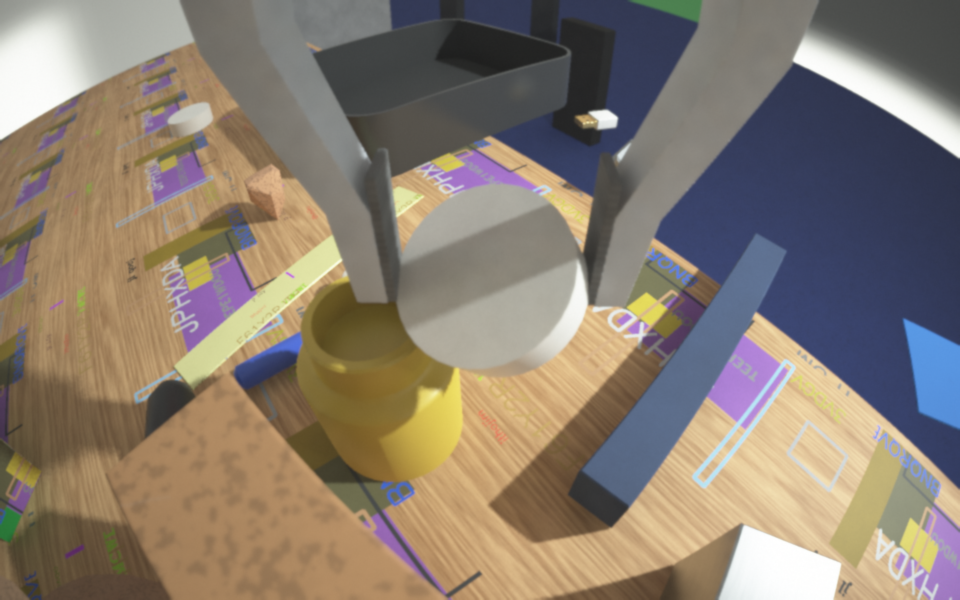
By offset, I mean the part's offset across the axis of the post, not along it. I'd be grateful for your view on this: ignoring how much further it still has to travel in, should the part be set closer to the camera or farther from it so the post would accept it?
farther

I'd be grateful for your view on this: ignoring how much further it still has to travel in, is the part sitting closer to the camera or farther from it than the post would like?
closer

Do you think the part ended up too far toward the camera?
Yes

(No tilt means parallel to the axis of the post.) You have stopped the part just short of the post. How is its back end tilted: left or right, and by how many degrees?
Left, 26.0°

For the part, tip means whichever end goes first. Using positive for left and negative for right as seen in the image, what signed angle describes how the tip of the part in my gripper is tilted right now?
-26.0°

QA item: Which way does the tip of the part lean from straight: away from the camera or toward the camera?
The tip leans 21.6° away from the camera.

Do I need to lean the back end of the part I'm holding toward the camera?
No.

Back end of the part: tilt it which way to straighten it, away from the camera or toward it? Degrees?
Away from the camera, 21.6°

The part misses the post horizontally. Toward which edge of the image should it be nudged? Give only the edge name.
left
